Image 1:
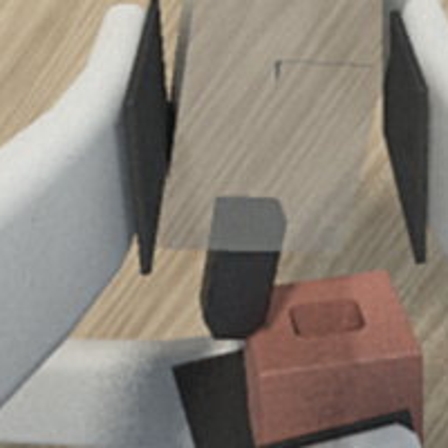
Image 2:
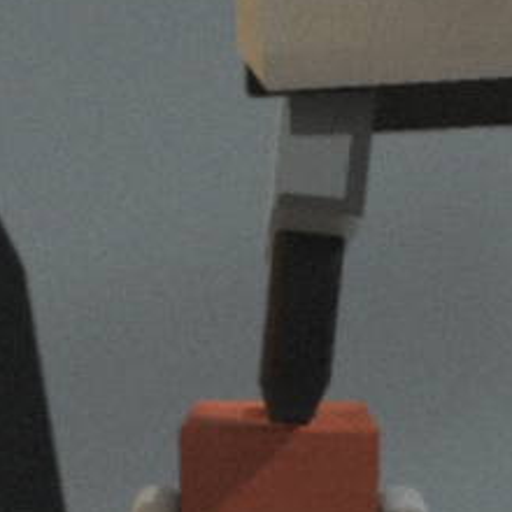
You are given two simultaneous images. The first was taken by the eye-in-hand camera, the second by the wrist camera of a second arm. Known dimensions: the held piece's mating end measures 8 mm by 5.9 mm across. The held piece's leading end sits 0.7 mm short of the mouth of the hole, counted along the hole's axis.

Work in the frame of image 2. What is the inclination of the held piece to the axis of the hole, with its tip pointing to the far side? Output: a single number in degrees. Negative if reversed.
-12

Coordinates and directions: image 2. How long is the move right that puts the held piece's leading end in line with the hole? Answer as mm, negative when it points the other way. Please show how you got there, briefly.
Tip at (289, 422), hole at (279, 412)
Gap along the axis ≈ 0.7 mm
Pushed straight in, it lands at (289, 431)
Its miss has a component of 10.3 px right
Scale that way ≈ 10.85 px/mm
Offset = 10.3 / 10.85 = 0.9 mm
Answer: -0.9

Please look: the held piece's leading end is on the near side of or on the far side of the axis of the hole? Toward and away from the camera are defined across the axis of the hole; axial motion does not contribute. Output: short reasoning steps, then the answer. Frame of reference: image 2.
Image 2: tip at (289, 422), hole at (279, 412)
Image 1: tip at (228, 330), hole at (326, 317)
Let g be the gap along the axis, d the offset away from image 2's camera, and s the offset to the right in image 2
s ≈ 0.9 mm
In image 2 it looks -0.9 mm out along the axis: 0.99 g + 0.13 d = -0.9
In image 1 it looks -12.3 mm across the axis (right is positive): 0.99 d + 0.17 s = -12.3
Solving: g = 0.7 mm, d = -12.6 mm
Answer: near side

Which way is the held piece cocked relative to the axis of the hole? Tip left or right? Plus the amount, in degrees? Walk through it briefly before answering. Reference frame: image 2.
Tip at (289, 422)
20 mm back along its center line: (313, 188)
If it were straight, that would be at (290, 178)
The difference has a component of 23.7 px right
At about 11.95 px/mm, that's 23.7 / 11.95 = 2.0 mm
Its rear end leans asin(2.0 / 20) = 6° that way, so its tip points left
Answer: left, 6°

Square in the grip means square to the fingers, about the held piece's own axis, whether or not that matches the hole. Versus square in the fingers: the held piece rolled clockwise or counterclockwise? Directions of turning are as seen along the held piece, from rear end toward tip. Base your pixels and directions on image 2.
counterclockwise
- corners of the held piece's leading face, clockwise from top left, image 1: (208, 321), (243, 321), (248, 340), (212, 340)
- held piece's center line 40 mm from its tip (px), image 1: (281, 47)
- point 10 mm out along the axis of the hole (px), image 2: (279, 307)
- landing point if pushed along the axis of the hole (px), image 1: (228, 335)

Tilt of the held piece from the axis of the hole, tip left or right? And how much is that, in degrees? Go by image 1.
left, 12°

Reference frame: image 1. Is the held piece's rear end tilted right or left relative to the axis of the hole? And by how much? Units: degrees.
right, 12°
